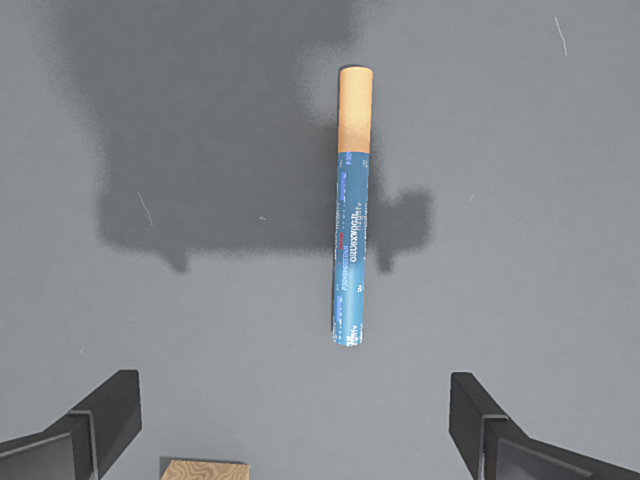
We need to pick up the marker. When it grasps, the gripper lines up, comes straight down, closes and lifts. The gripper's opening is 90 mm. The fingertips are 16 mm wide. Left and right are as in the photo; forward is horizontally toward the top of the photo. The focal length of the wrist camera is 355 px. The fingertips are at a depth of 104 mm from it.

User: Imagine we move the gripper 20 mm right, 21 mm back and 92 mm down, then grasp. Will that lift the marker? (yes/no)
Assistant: yes

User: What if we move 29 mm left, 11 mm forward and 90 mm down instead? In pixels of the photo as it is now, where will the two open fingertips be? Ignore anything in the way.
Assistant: (173, 287) and (338, 287)

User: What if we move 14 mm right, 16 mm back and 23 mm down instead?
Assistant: (214, 405) and (463, 407)
